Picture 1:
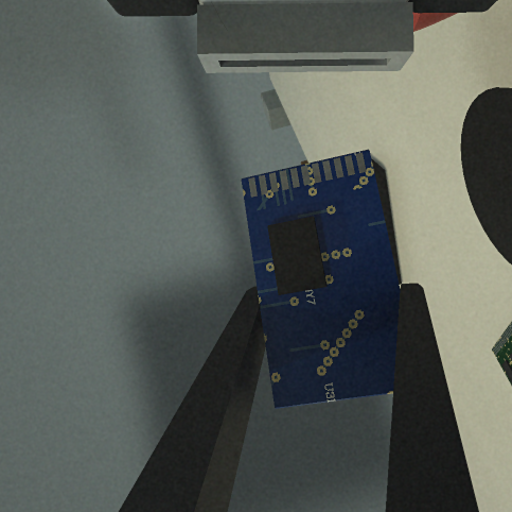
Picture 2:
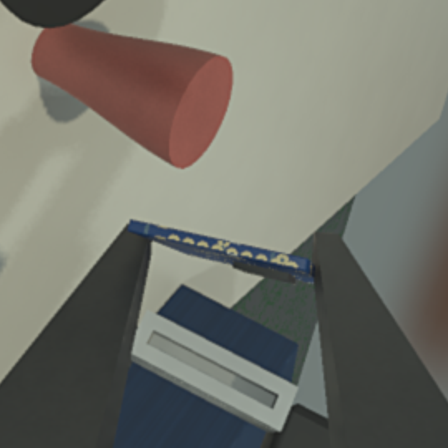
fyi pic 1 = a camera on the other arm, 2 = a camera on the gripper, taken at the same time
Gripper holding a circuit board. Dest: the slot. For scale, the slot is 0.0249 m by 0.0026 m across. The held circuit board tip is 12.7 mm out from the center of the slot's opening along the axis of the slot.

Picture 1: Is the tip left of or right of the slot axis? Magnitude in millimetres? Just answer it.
Left, 0.2 mm
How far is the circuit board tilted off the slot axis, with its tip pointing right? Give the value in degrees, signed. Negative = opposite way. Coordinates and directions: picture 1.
-9
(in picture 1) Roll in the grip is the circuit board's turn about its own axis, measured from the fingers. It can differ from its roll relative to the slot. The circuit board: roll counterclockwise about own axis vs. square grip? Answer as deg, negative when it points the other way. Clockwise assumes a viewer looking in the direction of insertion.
-10
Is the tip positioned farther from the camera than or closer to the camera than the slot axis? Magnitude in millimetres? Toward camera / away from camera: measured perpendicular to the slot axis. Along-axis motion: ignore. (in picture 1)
Farther, 17.2 mm
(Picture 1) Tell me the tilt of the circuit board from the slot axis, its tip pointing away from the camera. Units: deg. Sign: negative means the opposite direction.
10
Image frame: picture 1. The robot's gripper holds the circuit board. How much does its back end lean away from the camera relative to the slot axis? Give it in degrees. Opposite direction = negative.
-10
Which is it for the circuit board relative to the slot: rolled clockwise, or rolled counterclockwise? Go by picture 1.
Counterclockwise
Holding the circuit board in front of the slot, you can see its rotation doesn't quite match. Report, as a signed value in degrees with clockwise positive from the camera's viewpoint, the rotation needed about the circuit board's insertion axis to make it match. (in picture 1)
+12 degrees
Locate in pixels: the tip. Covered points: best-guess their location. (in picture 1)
(304, 165)
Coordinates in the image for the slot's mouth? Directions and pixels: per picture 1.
(304, 62)
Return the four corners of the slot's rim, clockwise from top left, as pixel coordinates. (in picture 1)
(218, 60), (391, 58), (386, 65), (220, 67)
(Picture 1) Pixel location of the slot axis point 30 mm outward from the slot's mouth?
(306, 268)
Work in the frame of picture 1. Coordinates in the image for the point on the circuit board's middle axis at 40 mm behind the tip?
(346, 396)
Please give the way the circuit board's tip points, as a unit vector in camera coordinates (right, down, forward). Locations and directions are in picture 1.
[-0.16, -0.96, 0.24]
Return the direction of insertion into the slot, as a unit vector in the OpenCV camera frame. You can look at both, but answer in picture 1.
[-0.01, -1.00, 0.05]
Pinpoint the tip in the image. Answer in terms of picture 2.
(255, 265)
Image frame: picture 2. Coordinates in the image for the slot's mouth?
(212, 369)
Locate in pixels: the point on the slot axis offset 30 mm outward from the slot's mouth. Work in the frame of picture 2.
(220, 354)
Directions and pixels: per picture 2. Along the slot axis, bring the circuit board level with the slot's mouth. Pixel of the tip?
(249, 278)
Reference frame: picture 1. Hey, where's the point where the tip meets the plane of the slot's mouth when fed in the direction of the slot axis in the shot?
(303, 96)
